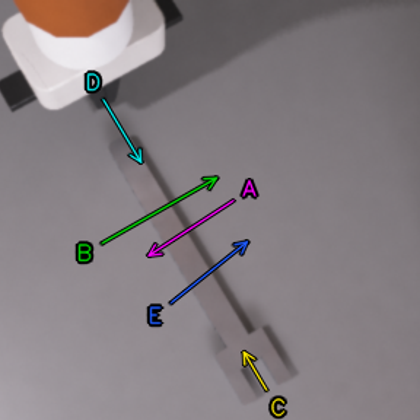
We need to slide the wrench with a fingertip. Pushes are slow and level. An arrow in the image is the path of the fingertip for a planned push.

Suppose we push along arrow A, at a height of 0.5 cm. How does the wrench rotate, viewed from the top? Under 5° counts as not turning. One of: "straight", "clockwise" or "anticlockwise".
anticlockwise
